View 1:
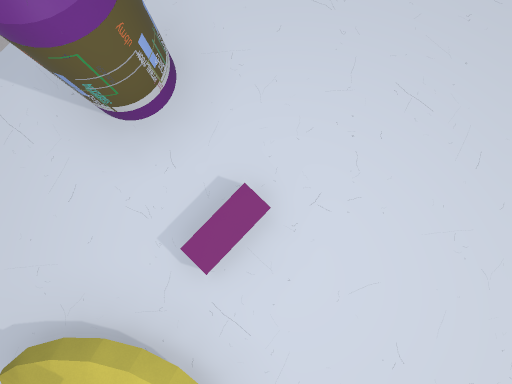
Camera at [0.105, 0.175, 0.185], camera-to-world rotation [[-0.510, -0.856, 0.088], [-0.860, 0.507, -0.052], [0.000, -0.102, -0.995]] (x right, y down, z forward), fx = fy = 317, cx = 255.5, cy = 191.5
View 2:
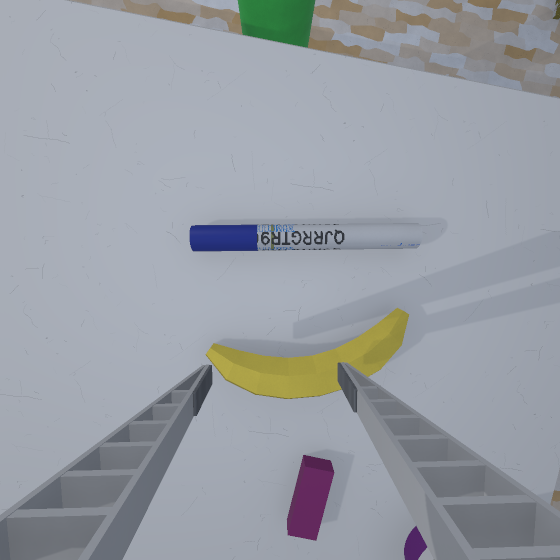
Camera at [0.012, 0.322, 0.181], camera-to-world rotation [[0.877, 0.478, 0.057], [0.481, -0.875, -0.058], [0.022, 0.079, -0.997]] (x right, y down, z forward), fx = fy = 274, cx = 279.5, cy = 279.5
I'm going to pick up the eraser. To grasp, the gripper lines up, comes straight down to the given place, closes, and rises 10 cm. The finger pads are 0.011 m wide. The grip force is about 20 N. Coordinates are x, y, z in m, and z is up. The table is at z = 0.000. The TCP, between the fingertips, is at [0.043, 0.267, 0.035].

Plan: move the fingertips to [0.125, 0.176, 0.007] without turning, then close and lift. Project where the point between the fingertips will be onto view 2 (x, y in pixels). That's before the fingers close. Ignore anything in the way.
[317, 524]

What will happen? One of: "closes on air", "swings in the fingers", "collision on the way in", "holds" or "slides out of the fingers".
holds

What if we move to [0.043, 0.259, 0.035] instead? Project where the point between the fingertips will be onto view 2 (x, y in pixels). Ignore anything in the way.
[268, 384]
